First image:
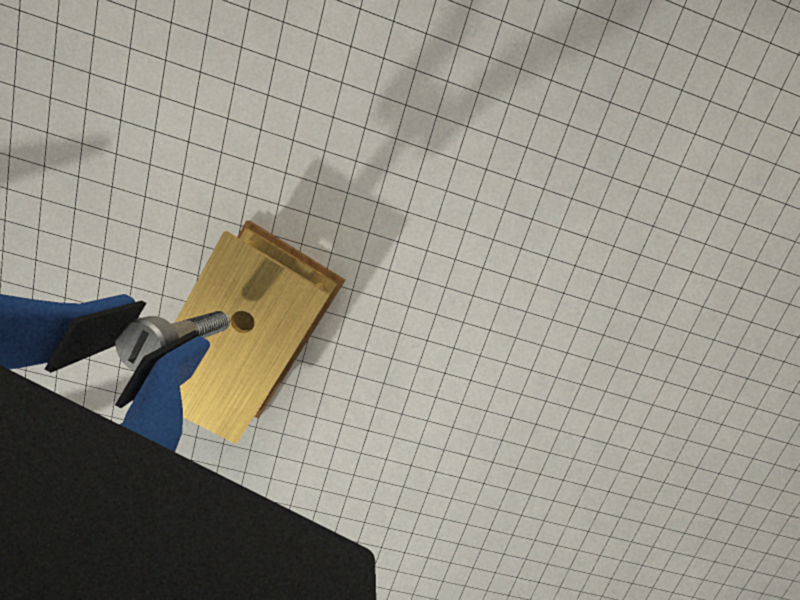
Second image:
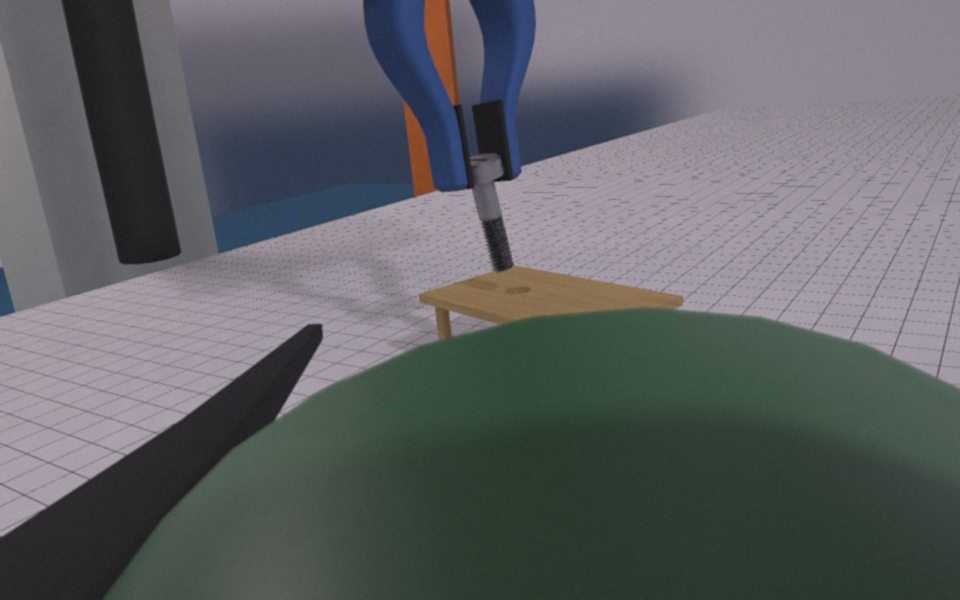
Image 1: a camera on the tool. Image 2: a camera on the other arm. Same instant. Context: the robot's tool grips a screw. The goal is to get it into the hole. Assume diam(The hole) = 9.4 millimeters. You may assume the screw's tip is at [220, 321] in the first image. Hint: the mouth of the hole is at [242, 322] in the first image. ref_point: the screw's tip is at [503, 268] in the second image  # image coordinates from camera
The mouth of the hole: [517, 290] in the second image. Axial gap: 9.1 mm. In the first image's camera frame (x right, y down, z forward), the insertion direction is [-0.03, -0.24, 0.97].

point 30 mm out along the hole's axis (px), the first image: [207, 349]
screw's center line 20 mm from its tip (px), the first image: [184, 332]
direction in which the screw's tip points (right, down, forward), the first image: [0.11, -0.13, 0.99]
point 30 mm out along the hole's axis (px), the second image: [510, 204]
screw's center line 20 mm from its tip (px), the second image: [489, 213]
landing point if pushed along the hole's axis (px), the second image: [505, 294]
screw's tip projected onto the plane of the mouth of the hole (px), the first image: [230, 314]
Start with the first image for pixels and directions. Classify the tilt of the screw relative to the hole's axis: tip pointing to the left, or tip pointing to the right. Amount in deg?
8° right
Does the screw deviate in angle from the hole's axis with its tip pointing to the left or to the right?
right
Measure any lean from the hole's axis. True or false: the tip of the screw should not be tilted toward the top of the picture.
False
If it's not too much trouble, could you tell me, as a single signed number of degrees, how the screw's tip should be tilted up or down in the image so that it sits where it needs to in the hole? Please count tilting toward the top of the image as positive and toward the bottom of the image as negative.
+6°
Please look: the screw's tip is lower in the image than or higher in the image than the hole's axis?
higher
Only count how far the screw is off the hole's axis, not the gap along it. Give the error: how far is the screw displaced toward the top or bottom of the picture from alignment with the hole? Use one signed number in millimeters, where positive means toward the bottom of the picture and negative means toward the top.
-3.2 mm
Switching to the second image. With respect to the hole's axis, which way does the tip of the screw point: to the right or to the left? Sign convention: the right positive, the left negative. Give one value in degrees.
8
